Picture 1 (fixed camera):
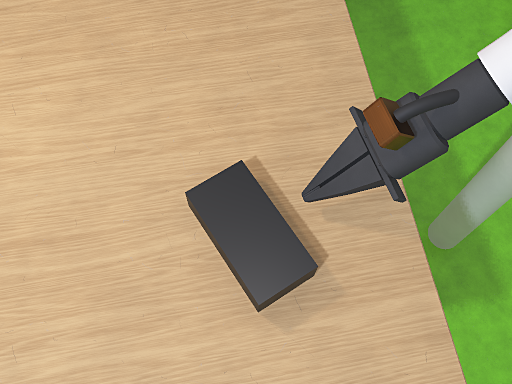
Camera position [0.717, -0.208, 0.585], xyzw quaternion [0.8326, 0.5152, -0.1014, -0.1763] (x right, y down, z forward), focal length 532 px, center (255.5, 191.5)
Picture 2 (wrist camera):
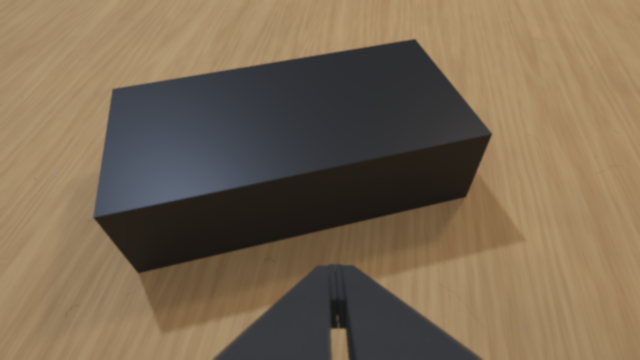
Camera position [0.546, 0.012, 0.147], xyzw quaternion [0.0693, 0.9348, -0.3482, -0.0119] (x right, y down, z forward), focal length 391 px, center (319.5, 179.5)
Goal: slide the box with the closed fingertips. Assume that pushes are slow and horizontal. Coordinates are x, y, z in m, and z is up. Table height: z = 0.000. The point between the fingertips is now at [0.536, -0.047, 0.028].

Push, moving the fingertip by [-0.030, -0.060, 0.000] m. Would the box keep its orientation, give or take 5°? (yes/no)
no
